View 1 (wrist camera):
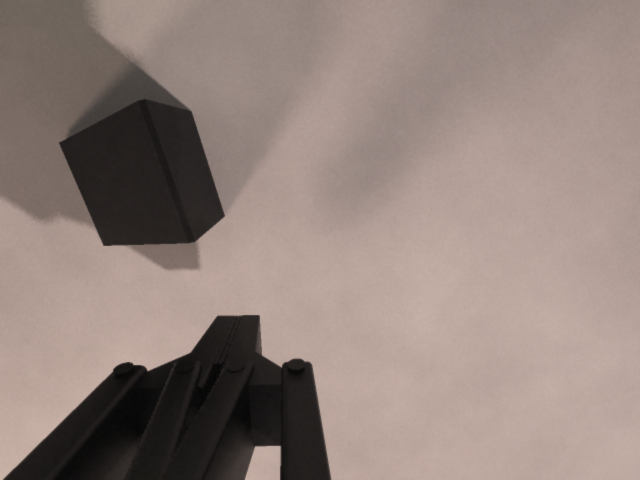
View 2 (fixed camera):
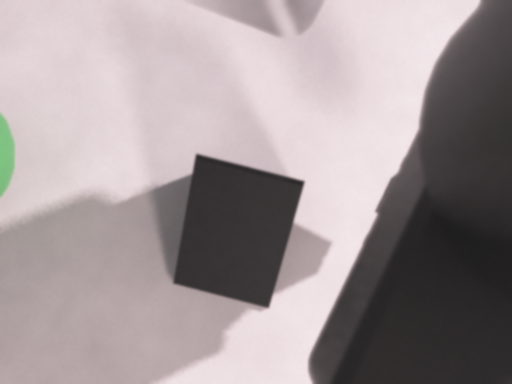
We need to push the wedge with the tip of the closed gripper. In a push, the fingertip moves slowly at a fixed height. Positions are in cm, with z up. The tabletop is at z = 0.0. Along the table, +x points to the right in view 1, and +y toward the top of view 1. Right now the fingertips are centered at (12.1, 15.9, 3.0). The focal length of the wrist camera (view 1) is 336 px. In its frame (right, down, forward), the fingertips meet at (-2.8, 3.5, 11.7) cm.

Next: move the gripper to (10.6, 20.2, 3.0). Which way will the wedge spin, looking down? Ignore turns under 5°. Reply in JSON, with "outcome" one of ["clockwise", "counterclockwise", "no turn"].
{"outcome": "counterclockwise"}

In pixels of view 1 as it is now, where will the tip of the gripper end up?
(183, 219)

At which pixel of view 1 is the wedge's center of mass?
(150, 180)
